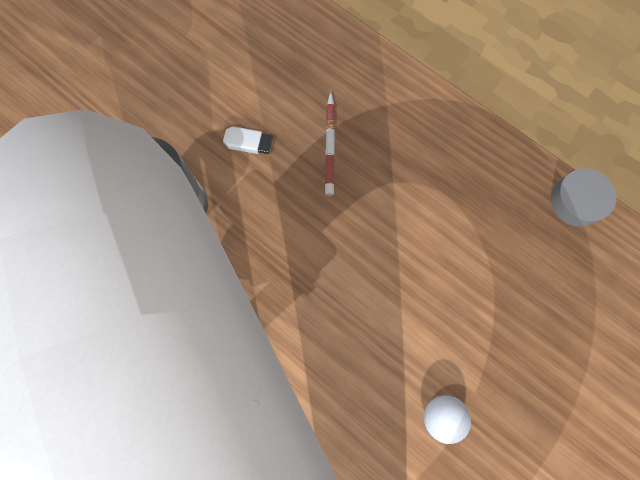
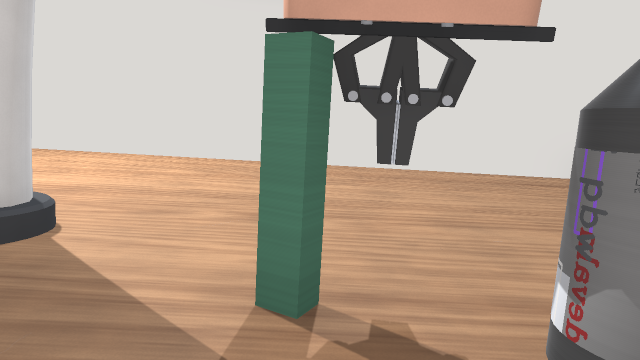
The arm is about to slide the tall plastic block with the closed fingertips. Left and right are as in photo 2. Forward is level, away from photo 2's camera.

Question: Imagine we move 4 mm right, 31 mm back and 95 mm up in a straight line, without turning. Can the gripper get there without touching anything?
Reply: Yes
